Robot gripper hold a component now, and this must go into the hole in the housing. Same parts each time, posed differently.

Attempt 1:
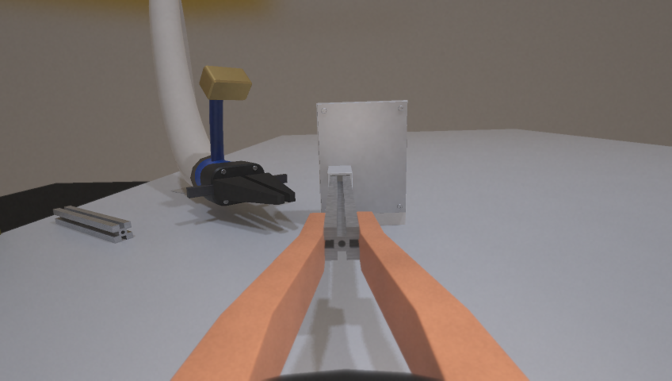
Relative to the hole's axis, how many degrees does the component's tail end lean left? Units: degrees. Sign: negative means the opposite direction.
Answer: 0

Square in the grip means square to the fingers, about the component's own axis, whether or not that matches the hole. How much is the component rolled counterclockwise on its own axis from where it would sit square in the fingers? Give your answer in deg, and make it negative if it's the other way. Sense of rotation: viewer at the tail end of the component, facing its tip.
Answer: 0

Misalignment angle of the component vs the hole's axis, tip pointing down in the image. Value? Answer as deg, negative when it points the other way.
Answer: 0
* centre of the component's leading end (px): [340, 185]
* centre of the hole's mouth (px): [340, 184]
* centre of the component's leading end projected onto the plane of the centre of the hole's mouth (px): [340, 184]

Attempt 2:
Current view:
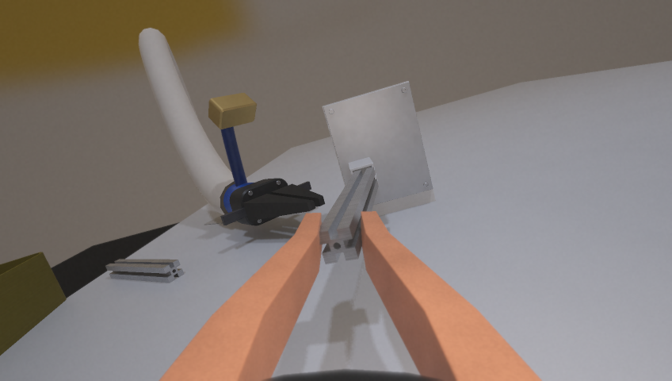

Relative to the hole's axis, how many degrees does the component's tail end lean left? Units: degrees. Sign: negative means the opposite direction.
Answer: +11

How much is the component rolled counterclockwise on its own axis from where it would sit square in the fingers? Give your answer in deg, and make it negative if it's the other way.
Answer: +14

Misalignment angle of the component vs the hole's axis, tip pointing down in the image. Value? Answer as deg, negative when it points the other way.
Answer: -3
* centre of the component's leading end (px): [366, 178]
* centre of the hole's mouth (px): [364, 177]
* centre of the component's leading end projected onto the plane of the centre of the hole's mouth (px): [365, 175]

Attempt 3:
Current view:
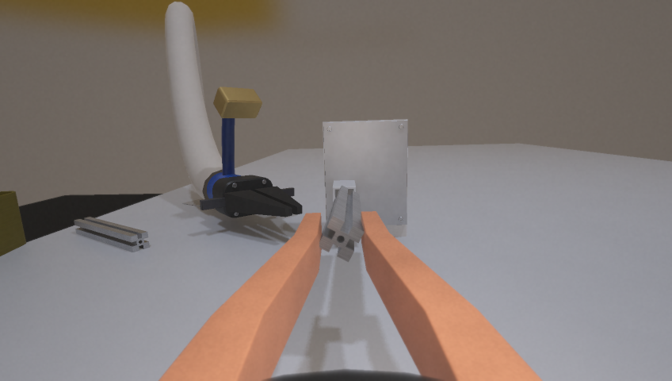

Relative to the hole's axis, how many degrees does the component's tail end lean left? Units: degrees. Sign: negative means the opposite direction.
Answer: +2

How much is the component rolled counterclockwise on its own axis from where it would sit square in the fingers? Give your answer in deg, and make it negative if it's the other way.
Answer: -28

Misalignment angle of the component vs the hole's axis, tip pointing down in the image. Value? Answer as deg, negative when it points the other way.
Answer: +4
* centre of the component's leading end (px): [346, 198]
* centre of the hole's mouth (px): [344, 198]
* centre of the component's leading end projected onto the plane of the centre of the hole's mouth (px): [345, 193]

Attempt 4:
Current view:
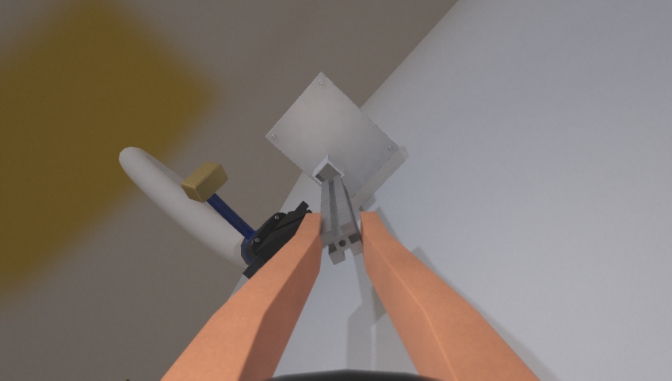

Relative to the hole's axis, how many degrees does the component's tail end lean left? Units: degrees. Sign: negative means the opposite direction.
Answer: -1

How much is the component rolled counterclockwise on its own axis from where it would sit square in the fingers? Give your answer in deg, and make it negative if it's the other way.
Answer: +23

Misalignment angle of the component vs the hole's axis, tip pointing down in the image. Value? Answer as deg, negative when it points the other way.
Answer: 0
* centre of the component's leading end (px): [334, 187]
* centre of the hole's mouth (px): [328, 175]
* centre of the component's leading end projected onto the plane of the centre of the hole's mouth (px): [334, 181]

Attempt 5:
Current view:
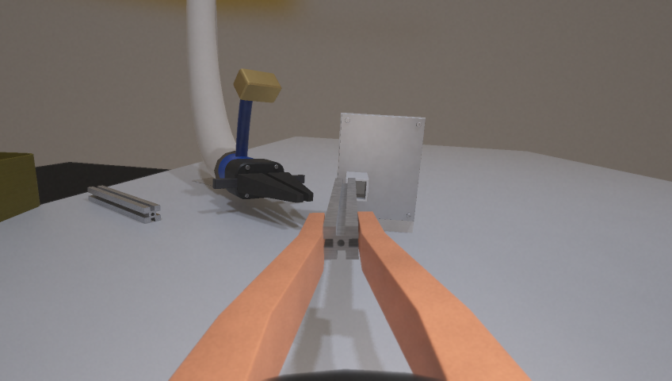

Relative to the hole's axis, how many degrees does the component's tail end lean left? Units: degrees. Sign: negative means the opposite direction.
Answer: 0

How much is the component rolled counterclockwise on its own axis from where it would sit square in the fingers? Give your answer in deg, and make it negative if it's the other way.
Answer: 0

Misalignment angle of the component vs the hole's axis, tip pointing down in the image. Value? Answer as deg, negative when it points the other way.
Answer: 0
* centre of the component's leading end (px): [345, 187]
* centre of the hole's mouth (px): [356, 189]
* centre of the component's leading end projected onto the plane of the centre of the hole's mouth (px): [346, 181]

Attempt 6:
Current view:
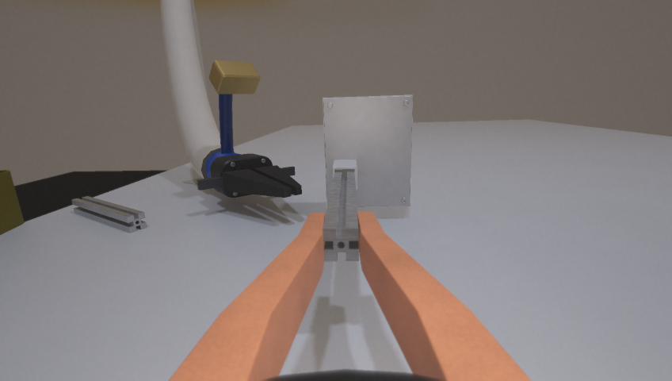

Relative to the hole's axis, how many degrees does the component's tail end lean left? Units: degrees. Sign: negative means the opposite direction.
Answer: 0

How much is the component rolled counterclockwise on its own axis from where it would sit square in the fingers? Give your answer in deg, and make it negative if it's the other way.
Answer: 0

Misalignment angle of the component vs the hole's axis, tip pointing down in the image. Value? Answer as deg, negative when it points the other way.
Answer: 0
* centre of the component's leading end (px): [344, 181]
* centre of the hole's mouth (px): [344, 178]
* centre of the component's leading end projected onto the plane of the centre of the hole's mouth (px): [345, 178]

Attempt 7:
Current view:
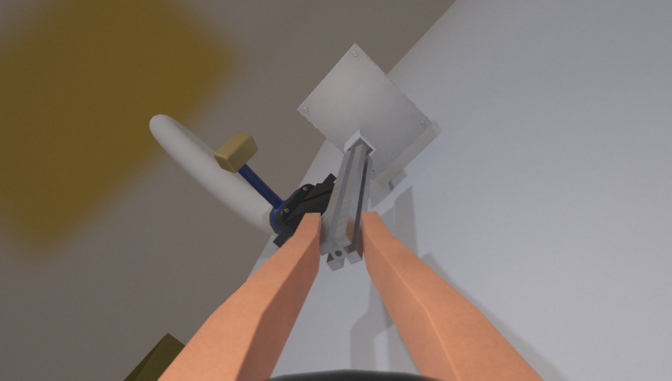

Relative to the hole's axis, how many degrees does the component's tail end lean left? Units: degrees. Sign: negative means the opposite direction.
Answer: +5

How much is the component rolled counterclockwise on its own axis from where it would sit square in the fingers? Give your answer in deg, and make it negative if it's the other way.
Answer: +29

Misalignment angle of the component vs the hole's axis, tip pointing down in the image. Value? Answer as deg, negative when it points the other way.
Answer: -9
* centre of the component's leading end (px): [358, 156]
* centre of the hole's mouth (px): [360, 150]
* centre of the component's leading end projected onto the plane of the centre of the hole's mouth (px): [358, 148]
